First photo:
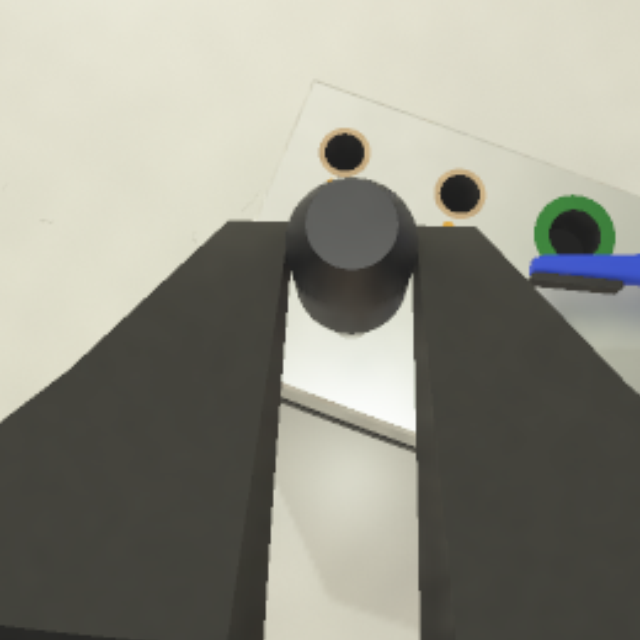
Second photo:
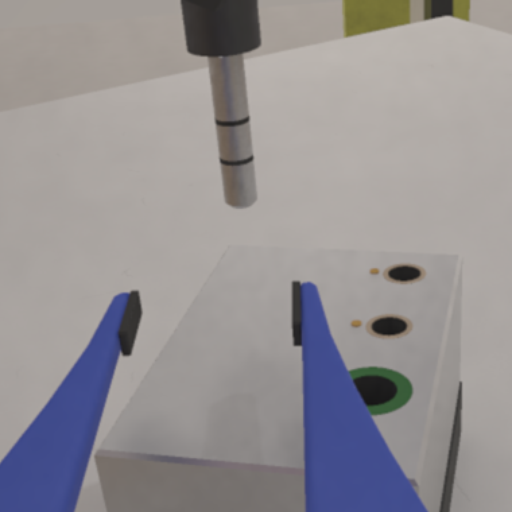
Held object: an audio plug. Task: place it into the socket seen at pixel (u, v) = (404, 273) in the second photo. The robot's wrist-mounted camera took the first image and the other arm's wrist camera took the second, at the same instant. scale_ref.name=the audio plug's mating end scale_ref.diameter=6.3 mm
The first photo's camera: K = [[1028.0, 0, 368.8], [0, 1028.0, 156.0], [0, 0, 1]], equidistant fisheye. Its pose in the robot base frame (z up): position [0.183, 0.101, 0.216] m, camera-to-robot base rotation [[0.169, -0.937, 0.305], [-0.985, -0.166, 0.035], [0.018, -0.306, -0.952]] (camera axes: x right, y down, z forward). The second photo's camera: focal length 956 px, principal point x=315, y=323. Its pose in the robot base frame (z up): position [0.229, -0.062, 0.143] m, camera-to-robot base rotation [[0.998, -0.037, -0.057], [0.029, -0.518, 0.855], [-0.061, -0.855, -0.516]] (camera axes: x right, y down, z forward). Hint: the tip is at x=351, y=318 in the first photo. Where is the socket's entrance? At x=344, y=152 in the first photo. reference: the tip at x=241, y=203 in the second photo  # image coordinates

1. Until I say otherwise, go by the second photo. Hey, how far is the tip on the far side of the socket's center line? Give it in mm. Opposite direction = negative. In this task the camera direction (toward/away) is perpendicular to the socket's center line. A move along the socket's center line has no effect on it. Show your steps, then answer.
The second photo: tip at x=241, y=203, socket at x=404, y=273
The first photo: tip at x=351, y=318, socket at x=344, y=152
Let g be the gap along the axis, d the offset away from the second photo's camera, and s the offset to the right in the second photo
s ≈ -31.4 mm
In the second photo it looks 13.9 mm out along the axis: 0.88 g + 0.47 d + 0.04 s = 13.9
In the first photo it looks 0.6 mm across the axis (right is positive): -0.99 d + 0.14 s = 0.6
Solving: g = 19.9 mm, d = -5.0 mm
So: -5.0
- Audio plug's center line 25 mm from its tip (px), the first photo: x=351, y=286
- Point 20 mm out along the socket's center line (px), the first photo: x=344, y=111
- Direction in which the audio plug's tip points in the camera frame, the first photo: [-0.02, 0.31, 0.95]
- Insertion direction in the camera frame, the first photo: [-0.02, 0.31, 0.95]
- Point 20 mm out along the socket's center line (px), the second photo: x=403, y=183
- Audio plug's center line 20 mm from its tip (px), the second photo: x=230, y=102
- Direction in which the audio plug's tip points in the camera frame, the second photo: [0.06, 0.85, 0.52]
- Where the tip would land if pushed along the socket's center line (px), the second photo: x=251, y=295
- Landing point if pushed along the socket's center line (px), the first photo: x=351, y=336
